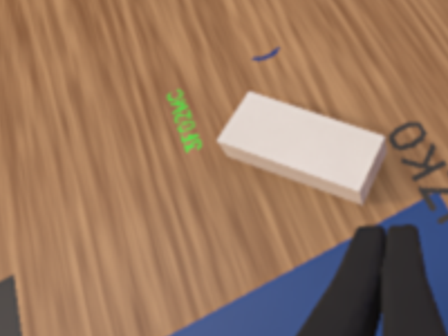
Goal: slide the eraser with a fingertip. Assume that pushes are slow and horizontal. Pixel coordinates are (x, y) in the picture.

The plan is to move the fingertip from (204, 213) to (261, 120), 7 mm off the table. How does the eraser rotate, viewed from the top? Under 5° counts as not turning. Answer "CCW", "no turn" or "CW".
CW
